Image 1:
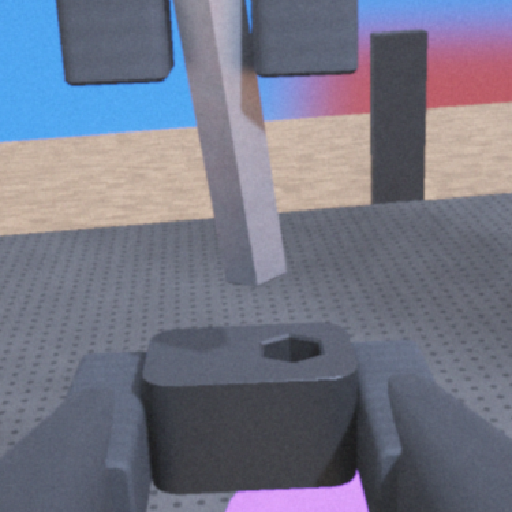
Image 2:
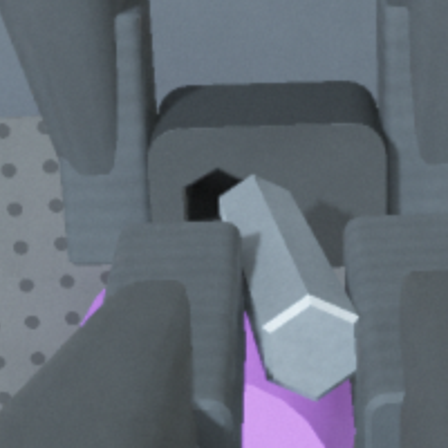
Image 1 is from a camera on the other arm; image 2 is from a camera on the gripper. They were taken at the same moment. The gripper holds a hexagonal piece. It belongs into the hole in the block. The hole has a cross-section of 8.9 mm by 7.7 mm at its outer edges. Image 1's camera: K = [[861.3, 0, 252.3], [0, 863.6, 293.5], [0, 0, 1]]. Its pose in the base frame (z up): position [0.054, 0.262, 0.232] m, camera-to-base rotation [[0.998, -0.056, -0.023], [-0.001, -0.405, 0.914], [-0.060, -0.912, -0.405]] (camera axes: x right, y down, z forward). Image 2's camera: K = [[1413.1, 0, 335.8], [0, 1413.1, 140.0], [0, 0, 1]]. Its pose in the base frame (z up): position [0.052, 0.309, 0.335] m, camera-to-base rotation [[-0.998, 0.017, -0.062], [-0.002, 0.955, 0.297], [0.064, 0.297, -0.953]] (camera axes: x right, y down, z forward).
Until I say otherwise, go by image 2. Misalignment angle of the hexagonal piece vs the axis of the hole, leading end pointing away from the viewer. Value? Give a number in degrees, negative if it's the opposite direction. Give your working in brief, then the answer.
Leading end at (255, 212)
30 mm back along its center line: (288, 291)
If it were straight, that would be at (251, 346)
The difference has a component of 54.2 px toward the viewer
At about 10.11 px/mm, that's 54.2 / 10.11 = 5.4 mm
Its tail end leans asin(5.4 / 30) = 10° that way, so its leading end points away from the viewer
Final answer: 10

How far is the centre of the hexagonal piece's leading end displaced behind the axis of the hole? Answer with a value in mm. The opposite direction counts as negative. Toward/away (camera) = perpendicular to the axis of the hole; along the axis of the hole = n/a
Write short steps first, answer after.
Image 2: leading end at (255, 212), hole at (219, 205)
Image 1: leading end at (255, 272), hole at (291, 347)
Let g be the gap along the axis, d the offset away from image 2's camera, and s the offset to the right in image 2
s ≈ 4.1 mm
In image 2 it looks 0.4 mm out along the axis: 0.39 g + 0.92 d - 0.03 s = 0.4
In image 1 it looks 9.6 mm out along the axis: 0.91 g + 0.41 d + 0.02 s = 9.6
Solving: g = 12.6 mm, d = -4.8 mm
Final answer: -4.8

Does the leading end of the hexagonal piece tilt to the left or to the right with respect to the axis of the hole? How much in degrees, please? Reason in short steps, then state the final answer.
Leading end at (255, 212)
30 mm back along its center line: (288, 291)
If it were straight, that would be at (251, 346)
The difference has a component of 33.1 px to the right
At about 11.32 px/mm, that's 33.1 / 11.32 = 2.9 mm
Its tail end leans asin(2.9 / 30) = 6° that way, so its leading end points to the left
Final answer: 6° left

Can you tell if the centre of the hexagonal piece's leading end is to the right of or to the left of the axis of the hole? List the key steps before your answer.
Leading end at (255, 212), hole at (219, 205)
Gap along the axis ≈ 12.6 mm
Pushed straight in, it lands at (256, 169)
Its miss has a component of 34.7 px to the right
Scale that way ≈ 8.53 px/mm
Offset = 34.7 / 8.53 = 4.1 mm
Final answer: Right
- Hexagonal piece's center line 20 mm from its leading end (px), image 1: (230, 120)
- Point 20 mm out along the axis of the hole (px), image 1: (288, 204)
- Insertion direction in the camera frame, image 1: [0.04, 0.93, 0.35]
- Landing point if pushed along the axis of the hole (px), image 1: (259, 363)

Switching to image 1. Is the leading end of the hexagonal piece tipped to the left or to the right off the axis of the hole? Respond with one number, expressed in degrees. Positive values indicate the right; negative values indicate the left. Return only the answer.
6
